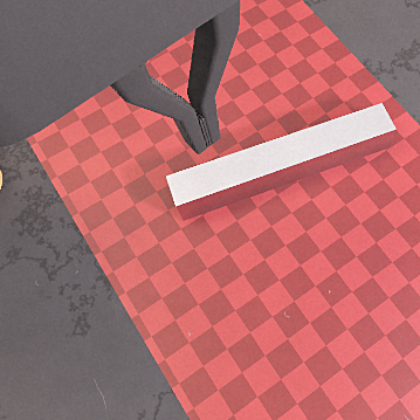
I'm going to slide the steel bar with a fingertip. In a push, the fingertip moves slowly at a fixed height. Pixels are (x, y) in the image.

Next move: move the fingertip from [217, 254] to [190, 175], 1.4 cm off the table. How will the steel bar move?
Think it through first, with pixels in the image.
In the image, it goes mostly up.
The center of mass is at [284, 161].
The push's line passes left of the center of mass.
Pushing up, left of the center of mass, turns it clockwise.
Answer: It slides, and turns clockwise by about 20° (seen from above).
